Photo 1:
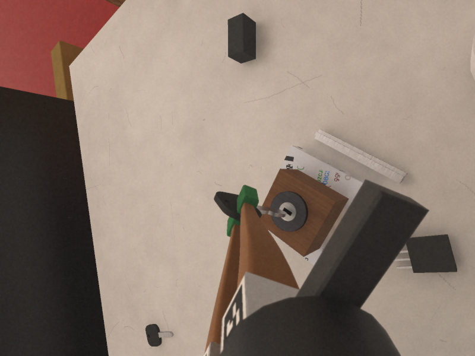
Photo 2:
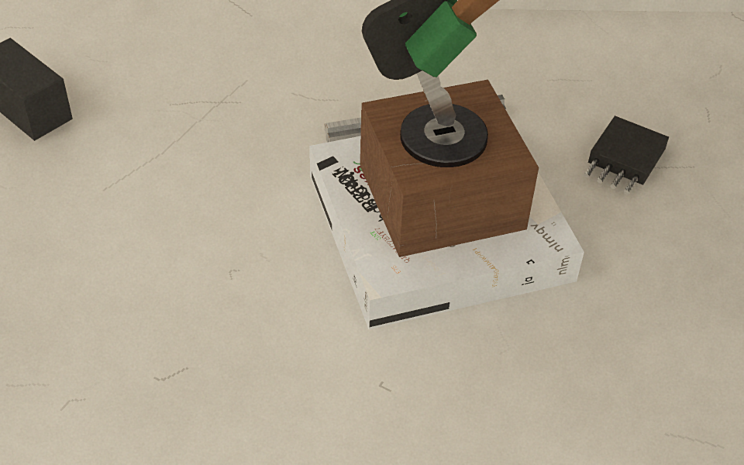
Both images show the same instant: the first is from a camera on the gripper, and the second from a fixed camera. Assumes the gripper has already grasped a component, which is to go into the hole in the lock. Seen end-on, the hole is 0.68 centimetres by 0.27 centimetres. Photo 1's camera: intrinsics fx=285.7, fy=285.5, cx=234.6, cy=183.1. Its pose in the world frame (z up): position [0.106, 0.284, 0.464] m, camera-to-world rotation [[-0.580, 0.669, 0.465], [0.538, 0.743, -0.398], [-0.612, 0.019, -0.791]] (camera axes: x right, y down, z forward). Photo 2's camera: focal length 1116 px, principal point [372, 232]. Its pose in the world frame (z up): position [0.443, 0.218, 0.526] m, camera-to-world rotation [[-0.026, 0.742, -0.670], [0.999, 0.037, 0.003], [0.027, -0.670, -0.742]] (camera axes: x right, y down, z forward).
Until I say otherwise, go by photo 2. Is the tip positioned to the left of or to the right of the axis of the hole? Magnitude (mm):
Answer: 1 mm right
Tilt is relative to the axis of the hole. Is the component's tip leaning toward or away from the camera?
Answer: It's leaning away from the camera.
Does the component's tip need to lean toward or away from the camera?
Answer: It needs to lean toward the camera.
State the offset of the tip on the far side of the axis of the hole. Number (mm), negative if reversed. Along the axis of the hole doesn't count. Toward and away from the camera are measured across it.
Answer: 0
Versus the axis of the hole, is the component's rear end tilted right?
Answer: no
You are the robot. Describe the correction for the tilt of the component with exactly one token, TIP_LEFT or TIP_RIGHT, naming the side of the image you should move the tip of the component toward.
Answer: TIP_LEFT
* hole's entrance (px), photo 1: [287, 211]
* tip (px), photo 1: [285, 214]
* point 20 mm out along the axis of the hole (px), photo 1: [272, 214]
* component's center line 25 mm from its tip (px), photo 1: [255, 209]
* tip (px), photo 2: [449, 122]
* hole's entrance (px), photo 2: [444, 131]
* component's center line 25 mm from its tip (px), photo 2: [425, 67]
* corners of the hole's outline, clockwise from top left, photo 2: [432, 130], [453, 126], [456, 131], [435, 135]
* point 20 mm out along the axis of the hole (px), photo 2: [449, 81]
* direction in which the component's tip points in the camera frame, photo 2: [0.33, 0.57, 0.76]
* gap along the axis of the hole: 4 mm
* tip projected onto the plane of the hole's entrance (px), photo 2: [448, 132]
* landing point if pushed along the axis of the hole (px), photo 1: [287, 213]
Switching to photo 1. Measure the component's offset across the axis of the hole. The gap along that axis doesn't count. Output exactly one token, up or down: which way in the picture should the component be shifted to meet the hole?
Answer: up
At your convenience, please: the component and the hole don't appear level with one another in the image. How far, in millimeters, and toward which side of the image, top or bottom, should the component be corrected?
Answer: Toward the top, 1 mm
